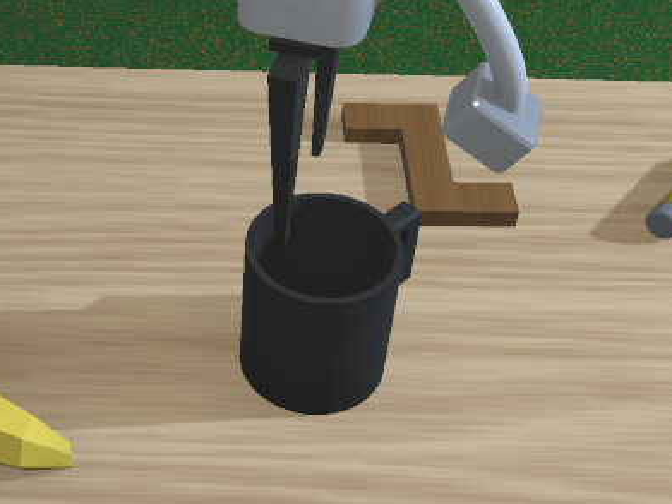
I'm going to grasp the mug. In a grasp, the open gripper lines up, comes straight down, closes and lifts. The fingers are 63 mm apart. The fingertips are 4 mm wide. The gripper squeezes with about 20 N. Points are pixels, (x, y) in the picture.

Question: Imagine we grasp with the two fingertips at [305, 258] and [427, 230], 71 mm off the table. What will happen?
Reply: It's held firmly, and lifts cleanly.
